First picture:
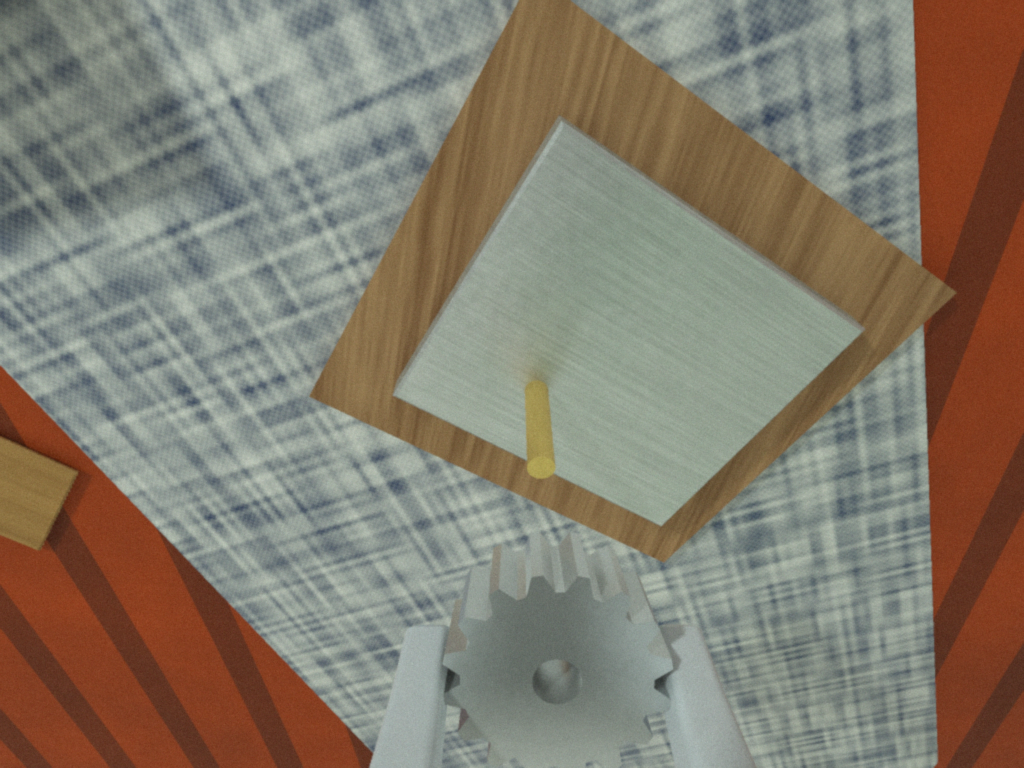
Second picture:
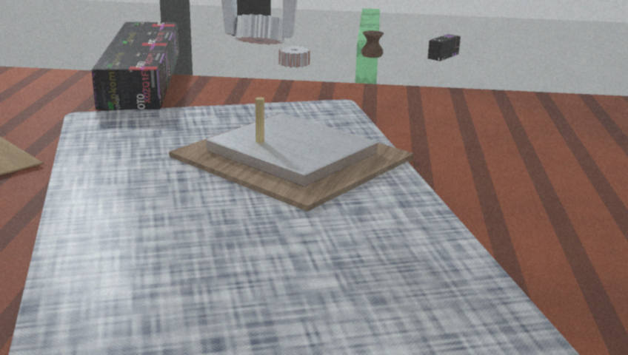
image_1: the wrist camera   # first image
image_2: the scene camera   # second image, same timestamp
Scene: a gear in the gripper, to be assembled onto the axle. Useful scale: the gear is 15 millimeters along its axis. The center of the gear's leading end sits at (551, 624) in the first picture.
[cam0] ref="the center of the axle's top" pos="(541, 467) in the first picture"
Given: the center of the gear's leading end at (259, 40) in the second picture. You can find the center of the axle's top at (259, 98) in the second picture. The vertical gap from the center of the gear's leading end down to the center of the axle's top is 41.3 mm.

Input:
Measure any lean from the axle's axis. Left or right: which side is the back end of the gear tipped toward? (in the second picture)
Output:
Right
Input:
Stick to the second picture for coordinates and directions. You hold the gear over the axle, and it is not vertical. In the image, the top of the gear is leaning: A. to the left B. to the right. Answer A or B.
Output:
B
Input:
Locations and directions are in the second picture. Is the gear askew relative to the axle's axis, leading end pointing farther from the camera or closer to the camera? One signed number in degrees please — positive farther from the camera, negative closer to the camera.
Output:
-21
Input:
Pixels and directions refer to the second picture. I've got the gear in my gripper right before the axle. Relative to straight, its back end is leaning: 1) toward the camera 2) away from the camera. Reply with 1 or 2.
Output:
2
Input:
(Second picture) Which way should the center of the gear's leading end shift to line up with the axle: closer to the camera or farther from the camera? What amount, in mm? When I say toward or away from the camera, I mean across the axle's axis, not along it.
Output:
0.1 mm closer
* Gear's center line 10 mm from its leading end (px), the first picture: (555, 661)
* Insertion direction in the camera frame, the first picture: [0.00, -0.53, 0.85]
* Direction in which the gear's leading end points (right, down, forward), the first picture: [0.01, -0.18, 0.98]
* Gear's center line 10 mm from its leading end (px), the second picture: (260, 26)
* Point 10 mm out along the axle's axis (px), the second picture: (259, 84)
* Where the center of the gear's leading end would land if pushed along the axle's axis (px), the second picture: (259, 98)
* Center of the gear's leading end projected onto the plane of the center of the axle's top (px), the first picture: (541, 467)
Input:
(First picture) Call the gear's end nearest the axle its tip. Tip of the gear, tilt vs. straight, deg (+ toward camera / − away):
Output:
-22°
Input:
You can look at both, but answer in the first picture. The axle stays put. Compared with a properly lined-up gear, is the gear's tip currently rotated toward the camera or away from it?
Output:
The tip is rotated 22° away from the camera.
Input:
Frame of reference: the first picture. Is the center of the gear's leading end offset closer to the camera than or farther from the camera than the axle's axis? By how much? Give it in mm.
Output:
0.2 mm closer
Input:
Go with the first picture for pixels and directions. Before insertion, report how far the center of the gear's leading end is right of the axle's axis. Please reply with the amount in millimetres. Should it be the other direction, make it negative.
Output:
0.1
